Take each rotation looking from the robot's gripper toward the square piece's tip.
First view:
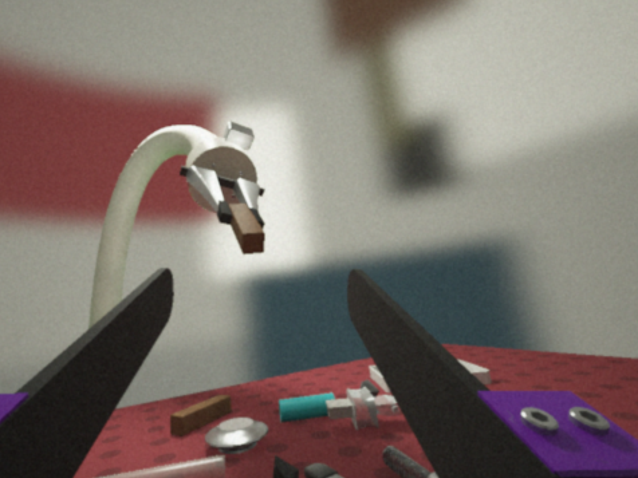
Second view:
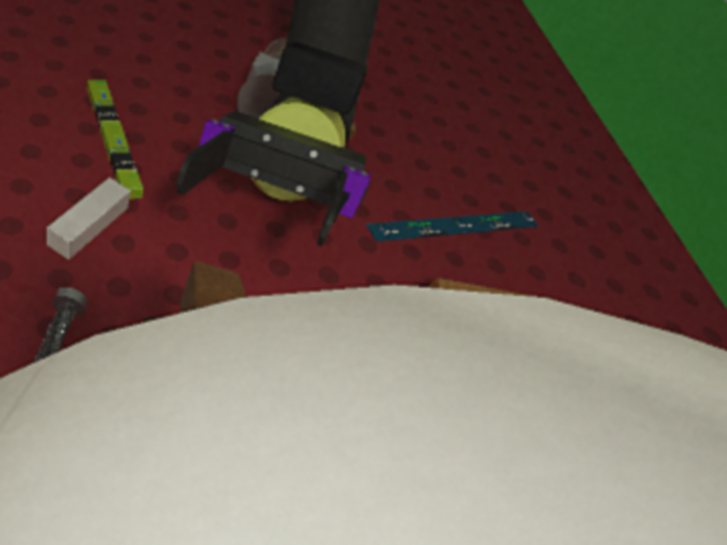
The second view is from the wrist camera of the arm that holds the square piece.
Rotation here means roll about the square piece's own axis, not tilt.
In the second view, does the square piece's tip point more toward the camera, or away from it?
Away

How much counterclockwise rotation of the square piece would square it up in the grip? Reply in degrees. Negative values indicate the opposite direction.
17

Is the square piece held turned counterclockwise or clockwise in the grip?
Clockwise
